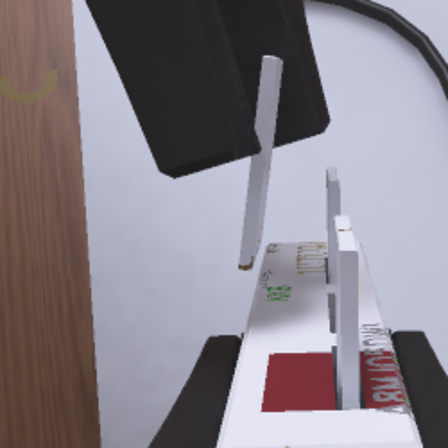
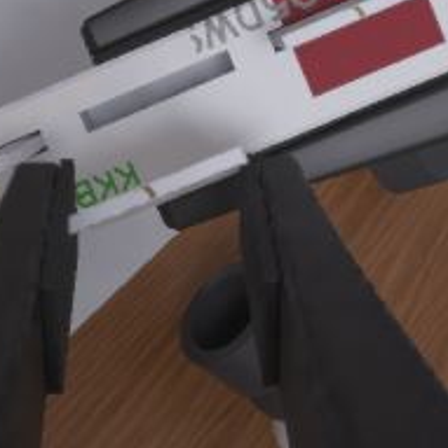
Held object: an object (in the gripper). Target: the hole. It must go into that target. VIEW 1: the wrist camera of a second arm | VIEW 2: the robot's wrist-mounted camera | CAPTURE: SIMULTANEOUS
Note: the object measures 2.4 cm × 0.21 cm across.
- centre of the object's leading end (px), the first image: (250, 255)
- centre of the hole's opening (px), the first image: (339, 311)
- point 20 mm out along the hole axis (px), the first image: (337, 191)
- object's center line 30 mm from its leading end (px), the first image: (272, 70)
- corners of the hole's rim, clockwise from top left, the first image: (327, 292), (347, 292), (353, 332), (330, 333)
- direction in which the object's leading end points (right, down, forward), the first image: [-0.15, 0.96, 0.23]
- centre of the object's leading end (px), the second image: (177, 189)
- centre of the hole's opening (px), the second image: (157, 91)
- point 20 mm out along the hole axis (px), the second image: (151, 100)
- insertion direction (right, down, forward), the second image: [0.00, -0.10, 1.00]
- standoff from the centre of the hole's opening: 9.2 mm
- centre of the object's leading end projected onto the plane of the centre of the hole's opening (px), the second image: (178, 181)
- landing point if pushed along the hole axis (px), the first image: (252, 309)
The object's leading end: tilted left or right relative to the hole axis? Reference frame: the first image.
left
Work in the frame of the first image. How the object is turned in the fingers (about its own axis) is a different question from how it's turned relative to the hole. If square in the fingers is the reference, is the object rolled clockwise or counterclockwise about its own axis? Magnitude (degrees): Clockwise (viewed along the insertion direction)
counterclockwise, 20.8°
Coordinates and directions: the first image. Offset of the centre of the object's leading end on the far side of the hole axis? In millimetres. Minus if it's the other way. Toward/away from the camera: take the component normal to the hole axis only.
2.9
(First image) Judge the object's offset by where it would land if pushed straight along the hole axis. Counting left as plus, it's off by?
14.4 mm
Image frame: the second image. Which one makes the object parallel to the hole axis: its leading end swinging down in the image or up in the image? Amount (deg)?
up, 8.0°
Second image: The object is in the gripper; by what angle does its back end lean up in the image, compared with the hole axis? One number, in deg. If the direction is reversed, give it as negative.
8.0
